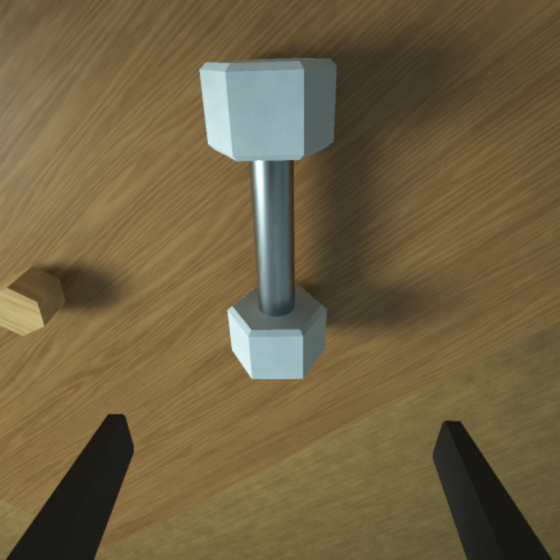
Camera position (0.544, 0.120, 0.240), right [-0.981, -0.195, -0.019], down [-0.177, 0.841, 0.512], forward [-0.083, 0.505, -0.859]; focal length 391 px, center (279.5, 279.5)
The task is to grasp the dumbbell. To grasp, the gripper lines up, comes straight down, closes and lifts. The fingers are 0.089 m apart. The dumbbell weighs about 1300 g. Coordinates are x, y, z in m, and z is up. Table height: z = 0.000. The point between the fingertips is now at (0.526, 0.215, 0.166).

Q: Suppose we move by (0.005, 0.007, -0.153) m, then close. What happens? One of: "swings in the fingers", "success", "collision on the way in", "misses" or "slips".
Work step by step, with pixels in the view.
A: Open fingertips: (206, 233) and (347, 235)
Their height above the table: 0.012 m
Way in: clear.
The fingers overlap it by 0.028 m from their tips.
Width at the pads: 0.024 m
Once gripped, the pads press on it head-on.
Weight: about 1300 g
Center of mass: (274, 235), 0.006 m horizontally from the middle of where it's gripped
The pads can hold that.
Answer: success

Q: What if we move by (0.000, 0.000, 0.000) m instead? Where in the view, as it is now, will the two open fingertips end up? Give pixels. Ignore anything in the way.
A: (131, 431) and (438, 437)

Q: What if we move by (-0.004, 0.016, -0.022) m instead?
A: (162, 410) and (410, 415)

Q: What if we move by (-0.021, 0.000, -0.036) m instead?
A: (221, 357) and (459, 361)

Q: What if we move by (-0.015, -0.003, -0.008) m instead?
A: (189, 409) and (480, 415)
